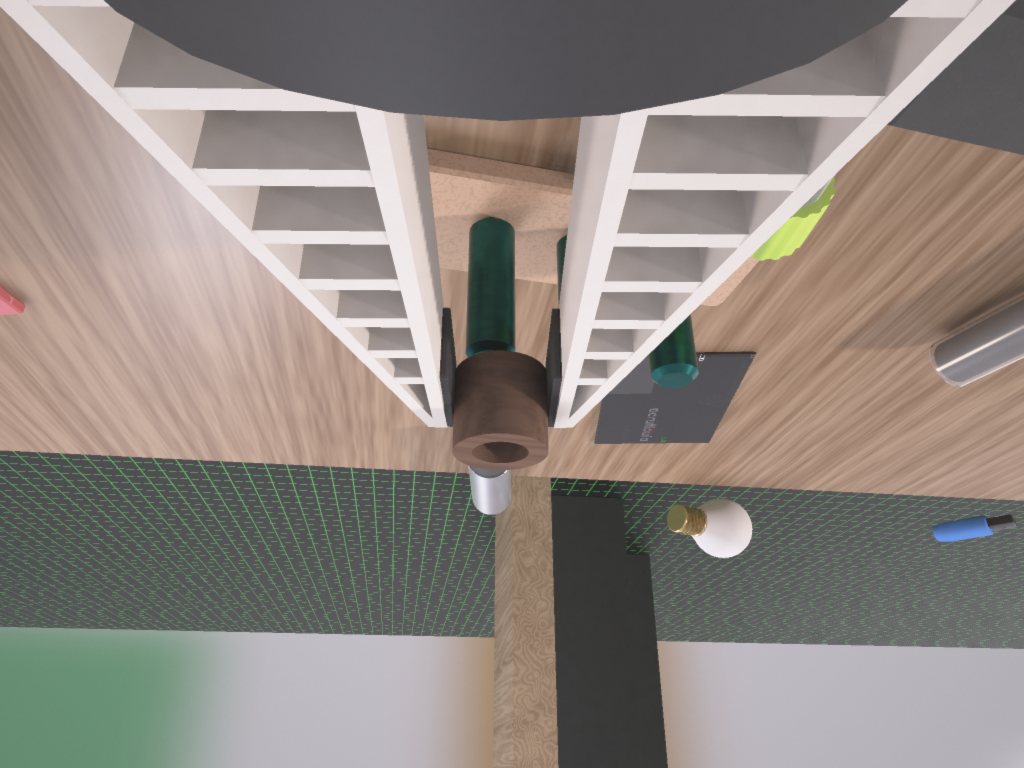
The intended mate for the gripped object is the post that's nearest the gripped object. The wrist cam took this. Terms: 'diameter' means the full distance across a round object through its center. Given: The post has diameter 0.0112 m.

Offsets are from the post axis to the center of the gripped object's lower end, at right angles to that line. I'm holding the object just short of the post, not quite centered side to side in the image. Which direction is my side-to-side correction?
Leftward.
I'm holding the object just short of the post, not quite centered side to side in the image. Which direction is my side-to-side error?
Rightward.
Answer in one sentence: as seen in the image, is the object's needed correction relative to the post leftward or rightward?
Its needed correction is leftward.
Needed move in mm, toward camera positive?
-3 mm
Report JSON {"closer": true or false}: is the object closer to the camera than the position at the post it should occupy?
{"closer": true}
